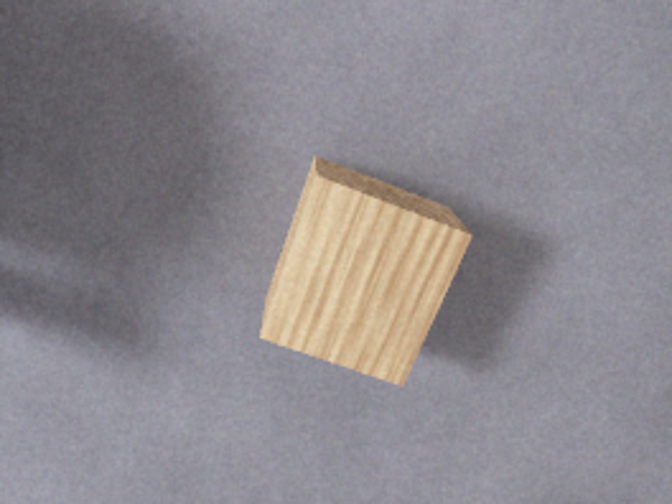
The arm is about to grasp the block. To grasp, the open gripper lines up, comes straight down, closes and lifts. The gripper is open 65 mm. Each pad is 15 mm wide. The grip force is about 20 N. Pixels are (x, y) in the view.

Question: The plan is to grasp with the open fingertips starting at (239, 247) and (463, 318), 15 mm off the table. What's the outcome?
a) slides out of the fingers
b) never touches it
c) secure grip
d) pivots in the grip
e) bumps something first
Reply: c
